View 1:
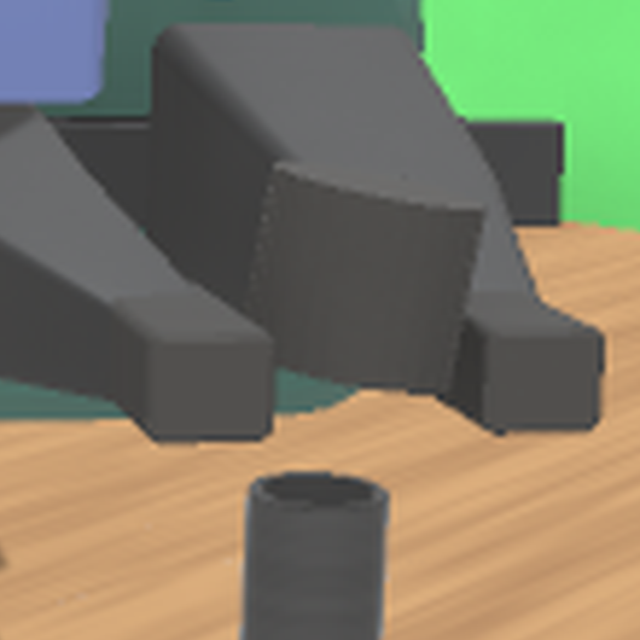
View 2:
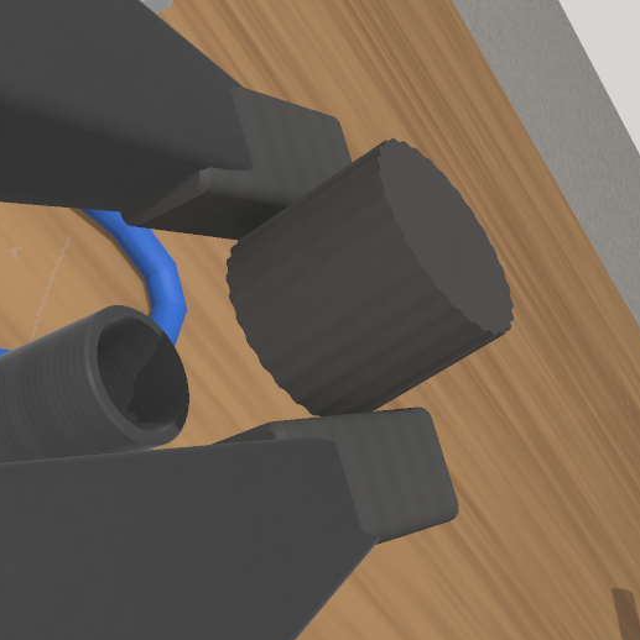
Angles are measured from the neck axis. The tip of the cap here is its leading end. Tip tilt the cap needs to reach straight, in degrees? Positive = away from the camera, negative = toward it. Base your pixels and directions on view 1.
+3°
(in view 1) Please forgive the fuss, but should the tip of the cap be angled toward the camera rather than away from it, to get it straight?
No
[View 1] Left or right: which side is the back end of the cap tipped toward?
Right
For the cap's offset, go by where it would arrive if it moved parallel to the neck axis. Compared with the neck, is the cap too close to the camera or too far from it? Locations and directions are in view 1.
Too close
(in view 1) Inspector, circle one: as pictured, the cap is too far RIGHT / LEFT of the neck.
Right
